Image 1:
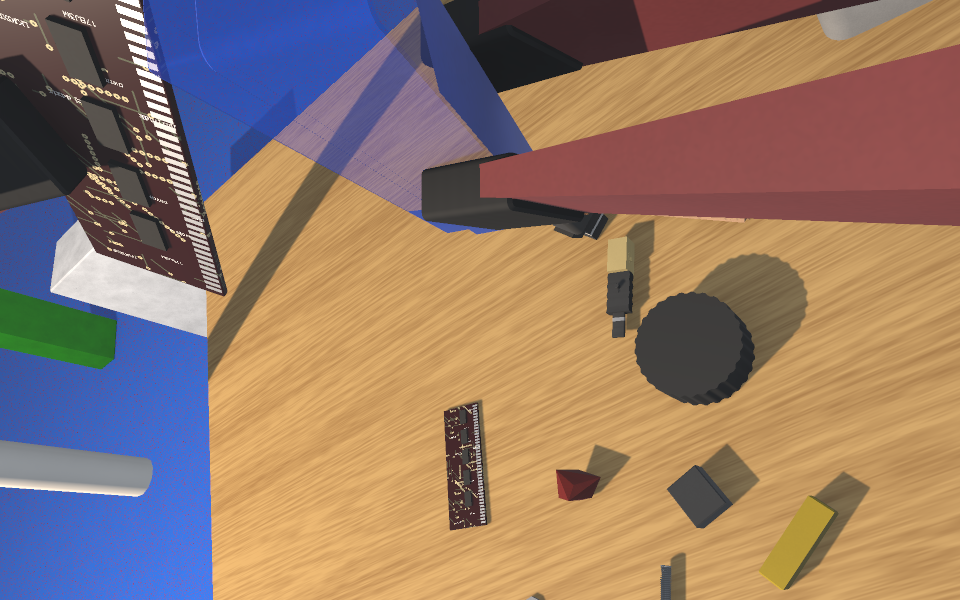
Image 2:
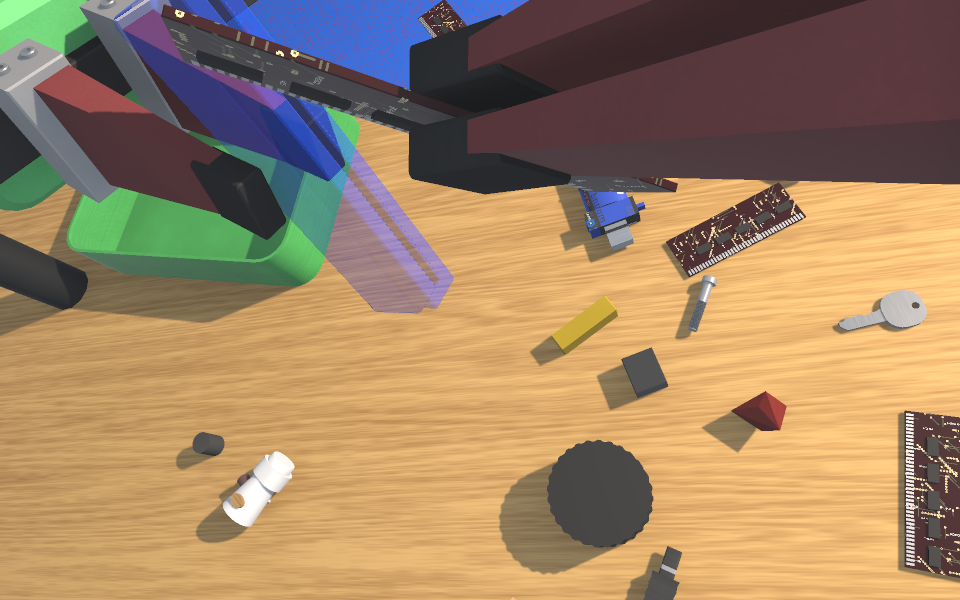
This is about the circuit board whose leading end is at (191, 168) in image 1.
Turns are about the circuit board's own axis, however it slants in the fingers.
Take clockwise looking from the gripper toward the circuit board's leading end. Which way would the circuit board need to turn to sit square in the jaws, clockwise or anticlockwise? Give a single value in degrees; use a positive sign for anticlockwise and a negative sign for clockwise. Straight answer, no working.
12

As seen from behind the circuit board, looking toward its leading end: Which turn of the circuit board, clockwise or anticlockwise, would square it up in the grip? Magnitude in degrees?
12 deg anticlockwise

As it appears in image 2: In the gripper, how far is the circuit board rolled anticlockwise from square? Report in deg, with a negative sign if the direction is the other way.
-12
